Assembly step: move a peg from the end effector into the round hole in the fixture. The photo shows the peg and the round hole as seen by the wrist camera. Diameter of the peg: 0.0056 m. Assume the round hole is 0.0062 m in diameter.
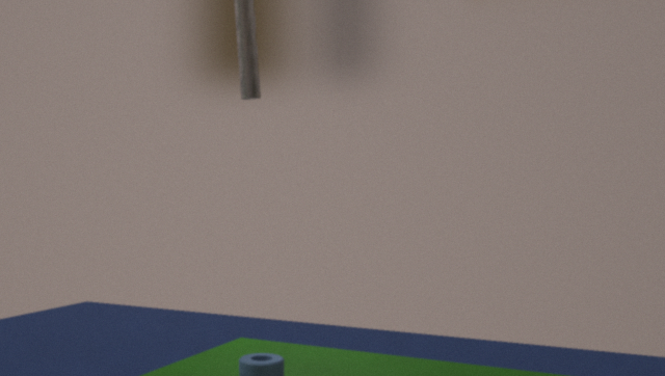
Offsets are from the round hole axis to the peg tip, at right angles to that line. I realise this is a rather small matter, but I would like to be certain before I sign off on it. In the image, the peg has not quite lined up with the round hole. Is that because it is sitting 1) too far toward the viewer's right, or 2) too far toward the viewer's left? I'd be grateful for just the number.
2
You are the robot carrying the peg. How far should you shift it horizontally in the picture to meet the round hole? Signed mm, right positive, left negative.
+1.9 mm
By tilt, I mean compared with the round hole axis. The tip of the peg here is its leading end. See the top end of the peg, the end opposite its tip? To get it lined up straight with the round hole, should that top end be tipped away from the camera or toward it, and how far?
Away from the camera, 4 degrees.
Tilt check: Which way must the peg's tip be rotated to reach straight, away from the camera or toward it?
The tip must be rotated 4° toward the camera.
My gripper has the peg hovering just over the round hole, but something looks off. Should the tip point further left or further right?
Further left.
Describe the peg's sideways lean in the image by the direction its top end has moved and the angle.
Left, 3°
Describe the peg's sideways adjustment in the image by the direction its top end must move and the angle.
Right, 3°
